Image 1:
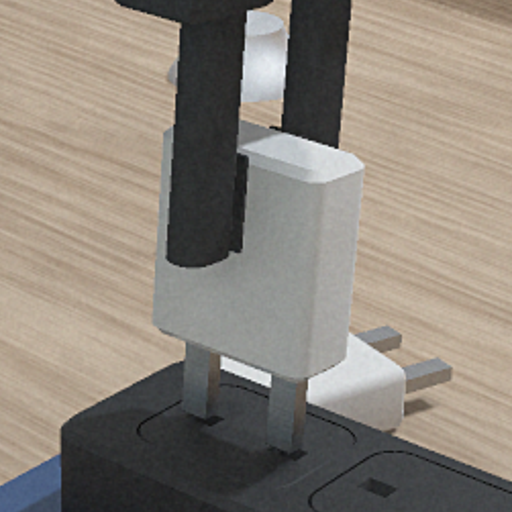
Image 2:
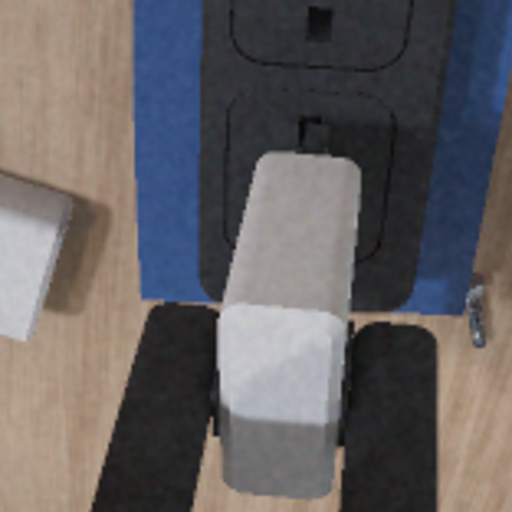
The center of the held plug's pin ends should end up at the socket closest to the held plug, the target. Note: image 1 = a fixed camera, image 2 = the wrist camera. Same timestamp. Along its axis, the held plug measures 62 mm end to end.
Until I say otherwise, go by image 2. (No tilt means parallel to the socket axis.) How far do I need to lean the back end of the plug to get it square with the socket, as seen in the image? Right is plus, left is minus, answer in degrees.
4°

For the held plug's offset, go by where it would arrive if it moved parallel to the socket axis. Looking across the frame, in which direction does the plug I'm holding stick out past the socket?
To the right.
